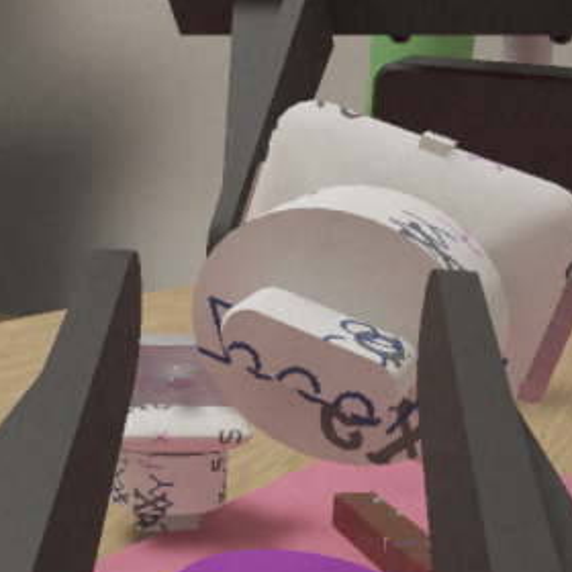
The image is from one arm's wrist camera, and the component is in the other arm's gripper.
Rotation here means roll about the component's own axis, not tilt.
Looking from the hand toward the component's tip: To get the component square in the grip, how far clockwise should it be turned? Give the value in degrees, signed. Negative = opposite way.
17.4
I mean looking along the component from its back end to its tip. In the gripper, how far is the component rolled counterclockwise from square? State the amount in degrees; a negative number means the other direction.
17.4
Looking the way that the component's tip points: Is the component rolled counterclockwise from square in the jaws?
yes
